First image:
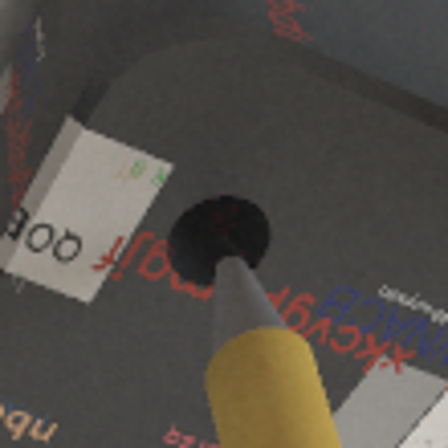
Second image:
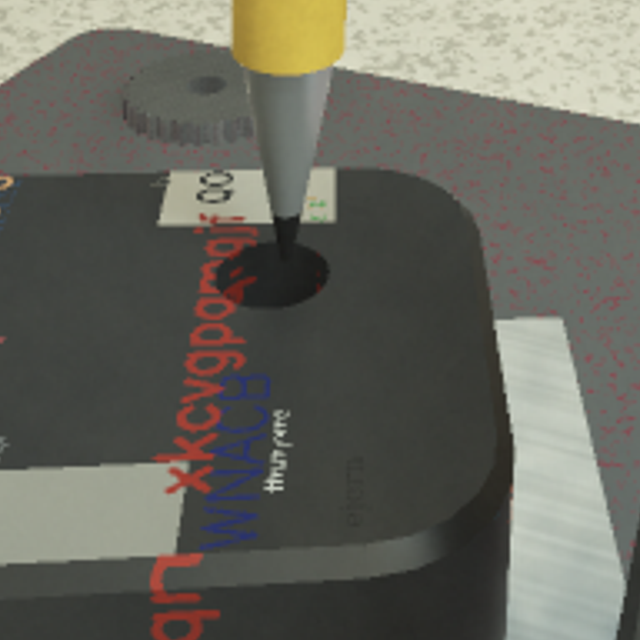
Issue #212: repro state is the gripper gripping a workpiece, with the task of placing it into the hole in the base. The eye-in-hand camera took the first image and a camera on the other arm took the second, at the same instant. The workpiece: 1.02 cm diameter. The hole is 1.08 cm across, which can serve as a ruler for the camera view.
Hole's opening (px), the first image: (218, 242)
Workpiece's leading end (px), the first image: (221, 237)
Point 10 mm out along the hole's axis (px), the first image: (229, 299)
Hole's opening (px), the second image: (272, 274)
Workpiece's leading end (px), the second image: (286, 258)
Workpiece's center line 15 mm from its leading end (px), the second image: (287, 121)
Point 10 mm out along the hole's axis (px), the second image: (271, 180)
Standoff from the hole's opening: 1 mm
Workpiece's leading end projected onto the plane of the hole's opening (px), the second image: (286, 269)
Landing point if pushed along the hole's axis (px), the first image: (219, 230)
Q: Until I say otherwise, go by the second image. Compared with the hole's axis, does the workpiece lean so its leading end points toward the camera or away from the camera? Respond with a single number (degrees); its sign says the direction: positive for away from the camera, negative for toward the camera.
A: 3
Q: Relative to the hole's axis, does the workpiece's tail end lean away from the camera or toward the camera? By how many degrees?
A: 3 deg toward
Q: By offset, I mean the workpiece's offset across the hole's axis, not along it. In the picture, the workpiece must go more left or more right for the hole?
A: More left
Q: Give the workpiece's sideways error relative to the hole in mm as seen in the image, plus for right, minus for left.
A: +1 mm
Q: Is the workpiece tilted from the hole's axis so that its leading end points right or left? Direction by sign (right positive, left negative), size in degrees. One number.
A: -1
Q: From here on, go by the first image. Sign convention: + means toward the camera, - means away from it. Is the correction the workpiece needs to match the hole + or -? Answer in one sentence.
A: The correction is -.
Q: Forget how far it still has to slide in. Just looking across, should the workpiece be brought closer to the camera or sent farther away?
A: farther away
